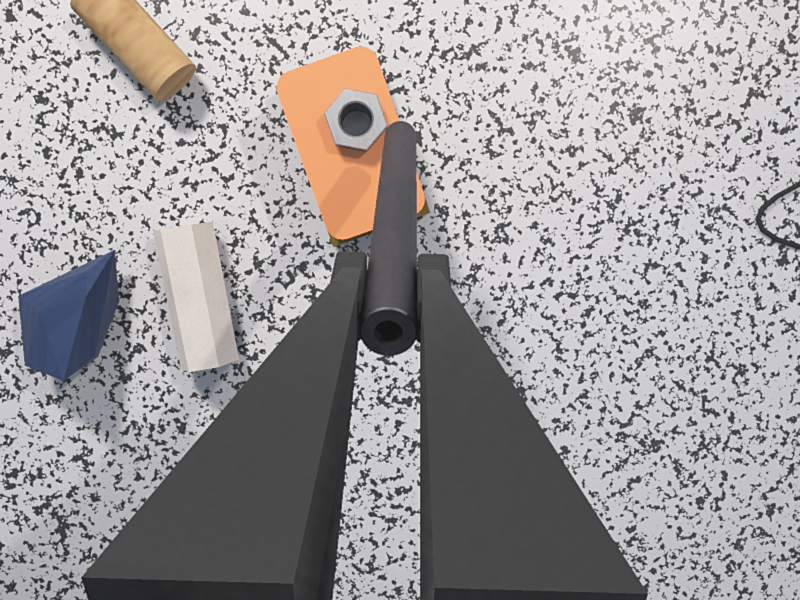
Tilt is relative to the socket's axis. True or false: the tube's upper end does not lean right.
true

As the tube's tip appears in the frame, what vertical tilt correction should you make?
Tip tilted down

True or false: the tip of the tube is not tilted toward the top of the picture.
False

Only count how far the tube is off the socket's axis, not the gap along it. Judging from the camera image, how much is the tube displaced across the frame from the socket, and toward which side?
16.2 mm toward the right

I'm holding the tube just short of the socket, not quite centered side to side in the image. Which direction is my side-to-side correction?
Leftward.

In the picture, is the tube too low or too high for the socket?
It's too low in the picture.

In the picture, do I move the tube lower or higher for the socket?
Move it higher in the picture.
